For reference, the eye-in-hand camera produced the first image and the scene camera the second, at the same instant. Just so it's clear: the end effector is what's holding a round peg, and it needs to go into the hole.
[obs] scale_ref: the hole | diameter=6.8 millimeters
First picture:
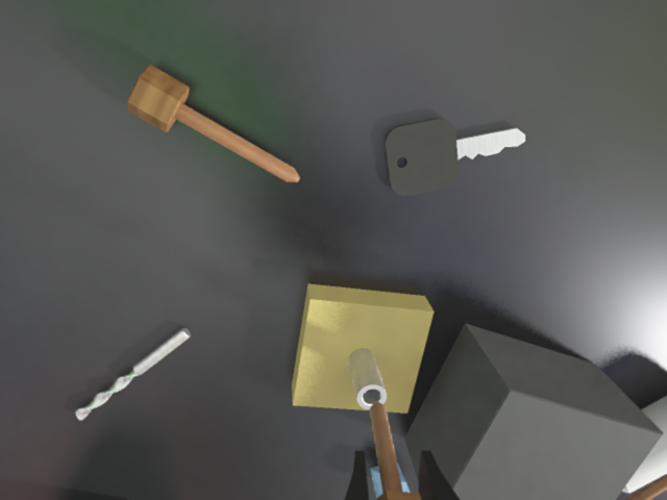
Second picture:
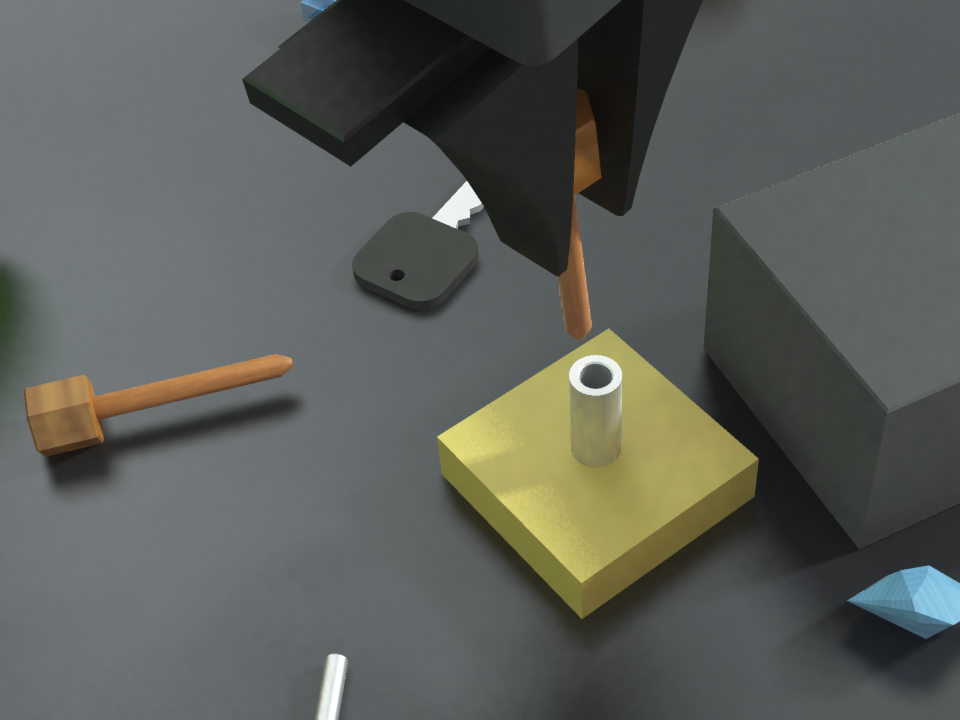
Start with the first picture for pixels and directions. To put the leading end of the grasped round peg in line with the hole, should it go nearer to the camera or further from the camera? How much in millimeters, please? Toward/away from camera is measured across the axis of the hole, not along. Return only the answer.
4 mm further
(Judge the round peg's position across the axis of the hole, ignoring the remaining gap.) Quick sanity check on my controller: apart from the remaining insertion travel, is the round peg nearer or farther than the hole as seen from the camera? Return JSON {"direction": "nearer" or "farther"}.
{"direction": "nearer"}
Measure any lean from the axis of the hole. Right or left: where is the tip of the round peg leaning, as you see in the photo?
right
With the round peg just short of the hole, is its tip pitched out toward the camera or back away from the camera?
Back away from the camera
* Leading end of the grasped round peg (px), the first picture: [376, 403]
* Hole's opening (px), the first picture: [371, 397]
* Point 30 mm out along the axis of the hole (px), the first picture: [388, 457]
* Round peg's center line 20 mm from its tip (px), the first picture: [383, 442]
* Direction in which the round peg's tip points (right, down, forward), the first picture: [-0.03, -0.33, 0.94]
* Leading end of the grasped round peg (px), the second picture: [579, 336]
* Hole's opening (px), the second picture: [595, 375]
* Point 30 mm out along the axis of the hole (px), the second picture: [595, 275]
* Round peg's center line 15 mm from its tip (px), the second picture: [572, 287]
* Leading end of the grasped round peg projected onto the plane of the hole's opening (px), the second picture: [580, 365]
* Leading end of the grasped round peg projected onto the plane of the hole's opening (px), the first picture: [372, 387]
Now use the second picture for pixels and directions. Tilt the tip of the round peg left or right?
Left
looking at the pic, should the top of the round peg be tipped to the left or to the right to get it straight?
right
